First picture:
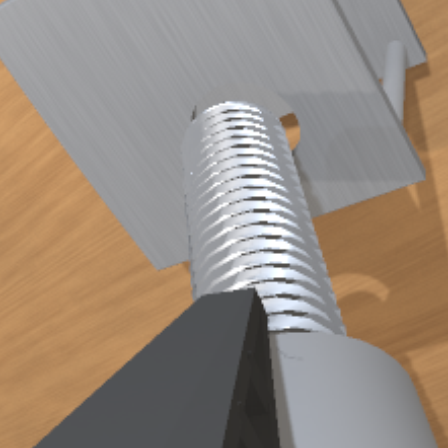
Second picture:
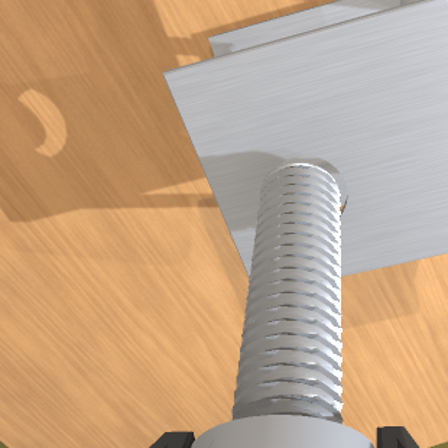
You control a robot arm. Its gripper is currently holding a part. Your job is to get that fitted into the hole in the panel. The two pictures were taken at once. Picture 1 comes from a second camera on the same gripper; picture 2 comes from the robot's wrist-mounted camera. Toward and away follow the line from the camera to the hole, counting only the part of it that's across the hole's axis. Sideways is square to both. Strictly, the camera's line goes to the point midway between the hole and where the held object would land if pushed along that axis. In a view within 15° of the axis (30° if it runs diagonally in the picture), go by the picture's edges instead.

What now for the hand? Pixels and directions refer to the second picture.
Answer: Tilt the part's back end 5° left and 16° toward the camera, pivoting on its tip. Move the part 2 mm right and 2 mm away from the camera. Then guide it straight in.
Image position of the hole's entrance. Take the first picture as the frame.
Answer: (245, 131)
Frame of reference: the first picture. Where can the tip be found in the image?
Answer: (234, 146)
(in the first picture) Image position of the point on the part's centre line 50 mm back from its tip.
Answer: (267, 326)
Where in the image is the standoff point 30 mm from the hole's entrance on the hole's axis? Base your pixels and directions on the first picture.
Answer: (210, 235)
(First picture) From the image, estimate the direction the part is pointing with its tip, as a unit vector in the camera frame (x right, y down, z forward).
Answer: [-0.24, -0.52, 0.82]
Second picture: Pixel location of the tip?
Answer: (300, 192)
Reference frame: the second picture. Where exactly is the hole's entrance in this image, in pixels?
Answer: (307, 194)
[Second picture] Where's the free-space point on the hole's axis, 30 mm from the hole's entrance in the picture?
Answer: (297, 252)
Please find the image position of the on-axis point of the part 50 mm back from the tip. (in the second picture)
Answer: (290, 362)
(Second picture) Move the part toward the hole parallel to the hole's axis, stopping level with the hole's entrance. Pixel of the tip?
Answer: (301, 187)
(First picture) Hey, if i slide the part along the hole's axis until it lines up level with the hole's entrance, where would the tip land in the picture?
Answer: (237, 138)
